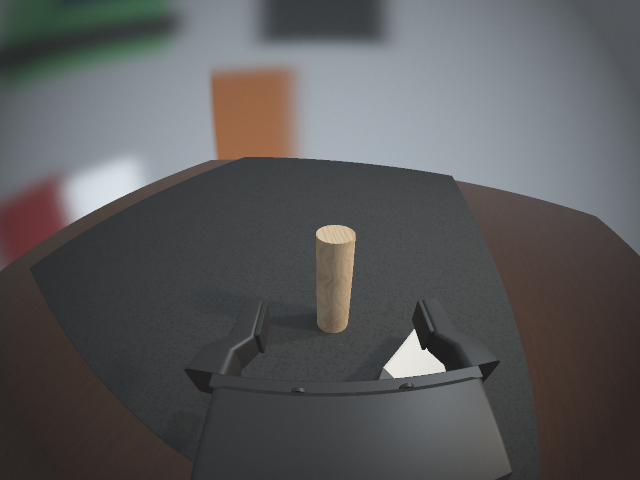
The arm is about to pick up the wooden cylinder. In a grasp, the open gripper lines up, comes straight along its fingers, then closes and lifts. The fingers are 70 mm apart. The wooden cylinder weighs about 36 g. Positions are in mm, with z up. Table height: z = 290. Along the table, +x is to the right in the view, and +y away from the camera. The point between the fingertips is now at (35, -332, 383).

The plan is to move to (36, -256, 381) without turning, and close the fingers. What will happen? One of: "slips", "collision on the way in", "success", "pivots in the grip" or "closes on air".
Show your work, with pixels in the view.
Open fingertips: (287, 237) and (383, 238)
Their height above the table: 91 mm
Way in: clear.
The fingers overlap it by 12 mm from their tips.
Width at the pads: 27 mm
Once gripped, the pads press on it about 15° from head-on.
Weight: about 36 g
Center of mass: (334, 283)
The pads can hold that.
Answer: success

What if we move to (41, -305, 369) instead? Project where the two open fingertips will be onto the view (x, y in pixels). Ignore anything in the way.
(288, 295) and (404, 294)

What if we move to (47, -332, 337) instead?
(298, 364) and (412, 360)

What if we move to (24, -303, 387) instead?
(257, 269) and (382, 270)

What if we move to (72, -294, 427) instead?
(345, 193) and (466, 198)
